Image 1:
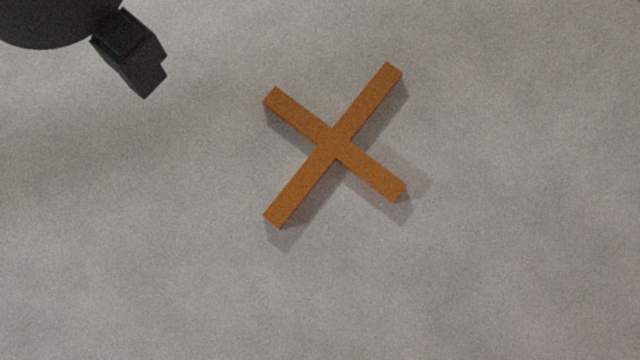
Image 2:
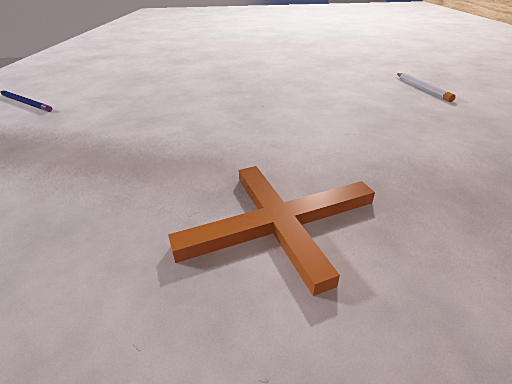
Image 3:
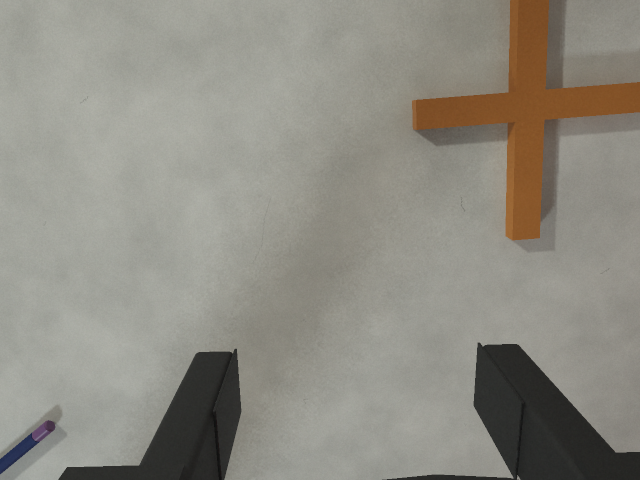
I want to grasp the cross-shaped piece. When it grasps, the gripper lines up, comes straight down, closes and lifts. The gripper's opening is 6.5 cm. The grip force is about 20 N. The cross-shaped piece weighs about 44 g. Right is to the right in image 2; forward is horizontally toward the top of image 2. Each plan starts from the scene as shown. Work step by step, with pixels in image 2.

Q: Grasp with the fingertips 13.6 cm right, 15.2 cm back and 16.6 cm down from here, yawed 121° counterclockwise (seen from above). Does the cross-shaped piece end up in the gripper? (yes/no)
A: Open fingertips: (308, 345) and (365, 264)
Their height above the table: 0.6 cm
Way in: clear.
The fingers overlap it by 0.5 cm from their tips.
They only catch its edge, so the first finger pushes it aside.
Answer: no

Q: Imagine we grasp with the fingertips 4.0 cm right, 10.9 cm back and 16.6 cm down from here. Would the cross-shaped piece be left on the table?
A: Open fingertips: (176, 215) and (189, 283)
Their height above the table: 0.5 cm
Way in: clear.
The fingers overlap it by 0.6 cm from their tips.
Width at the pads: 1.7 cm
Once gripped, the pads press on it head-on.
Weight: about 44 g
Center of mass: (278, 217), 7.1 cm horizontally from the middle of where it's gripped
The pads can hold that.
Answer: No

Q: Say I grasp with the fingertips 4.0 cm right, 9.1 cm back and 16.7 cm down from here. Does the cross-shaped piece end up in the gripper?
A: Open fingertips: (181, 202) and (195, 261)
Their height above the table: 0.4 cm
Way in: clear.
The fingers overlap it by 0.7 cm from their tips.
Width at the pads: 1.7 cm
Once gripped, the pads press on it head-on.
Weight: about 44 g
Center of mass: (278, 217), 6.5 cm horizontally from the middle of where it's gripped
The pads can hold that.
Answer: Yes
